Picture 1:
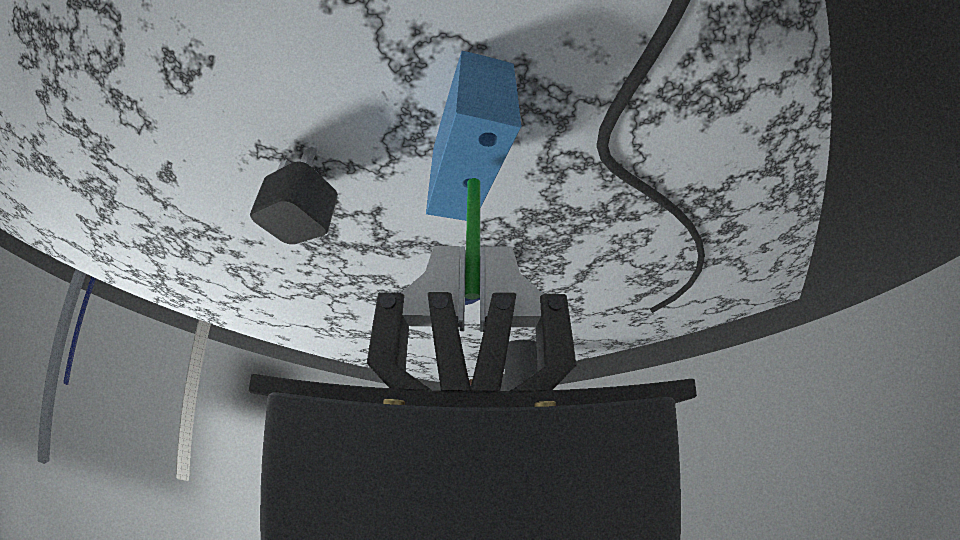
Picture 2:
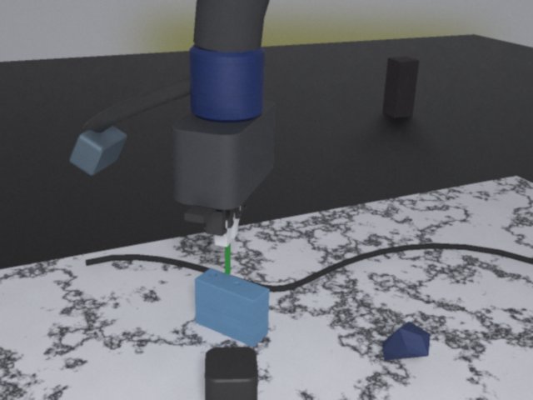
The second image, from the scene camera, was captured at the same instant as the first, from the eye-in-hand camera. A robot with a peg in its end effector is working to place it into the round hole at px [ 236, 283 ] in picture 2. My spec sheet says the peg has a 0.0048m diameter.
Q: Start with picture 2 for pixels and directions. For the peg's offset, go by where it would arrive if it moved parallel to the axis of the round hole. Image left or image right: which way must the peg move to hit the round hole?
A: Image right

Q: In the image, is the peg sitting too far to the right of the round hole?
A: No

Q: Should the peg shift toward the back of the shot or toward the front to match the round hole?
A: Toward the front
